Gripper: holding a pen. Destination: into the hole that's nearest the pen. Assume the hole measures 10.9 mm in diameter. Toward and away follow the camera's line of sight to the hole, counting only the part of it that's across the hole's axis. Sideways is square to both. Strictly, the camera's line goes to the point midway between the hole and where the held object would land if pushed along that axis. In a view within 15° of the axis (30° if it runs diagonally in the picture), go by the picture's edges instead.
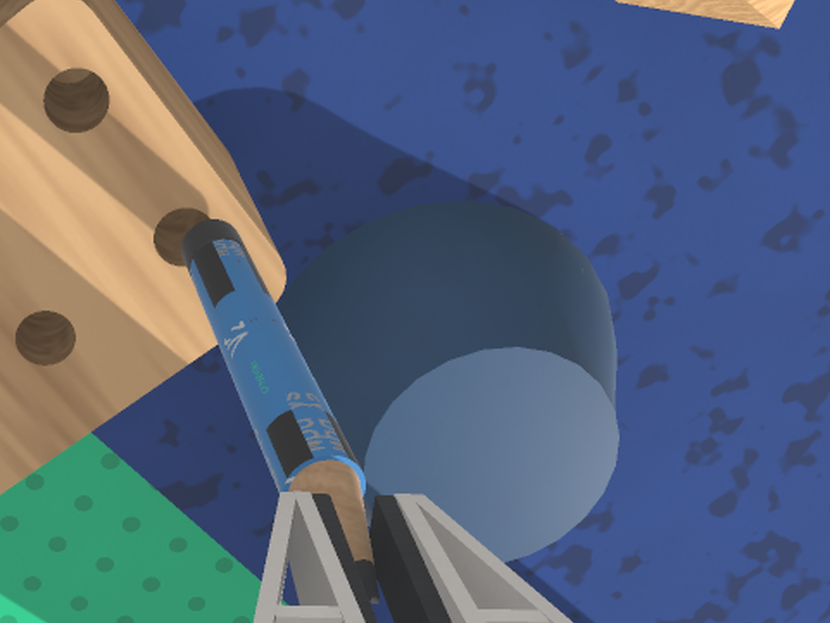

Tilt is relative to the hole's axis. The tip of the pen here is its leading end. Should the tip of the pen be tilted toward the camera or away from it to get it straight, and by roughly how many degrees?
Away from the camera, 3°

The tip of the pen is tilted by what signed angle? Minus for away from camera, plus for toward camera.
+3°

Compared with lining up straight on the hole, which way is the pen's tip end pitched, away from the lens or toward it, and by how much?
Toward the lens, 3°

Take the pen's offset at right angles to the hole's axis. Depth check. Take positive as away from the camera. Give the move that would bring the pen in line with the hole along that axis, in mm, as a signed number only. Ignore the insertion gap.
-1.4

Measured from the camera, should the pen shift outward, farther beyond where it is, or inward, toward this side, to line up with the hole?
Inward

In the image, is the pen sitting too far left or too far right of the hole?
Right

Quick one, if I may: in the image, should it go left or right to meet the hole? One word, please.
left

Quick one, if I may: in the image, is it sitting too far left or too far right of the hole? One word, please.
right

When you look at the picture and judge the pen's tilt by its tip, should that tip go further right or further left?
The tip should go further right.

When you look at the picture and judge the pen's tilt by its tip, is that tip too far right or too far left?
The tip is too far left.
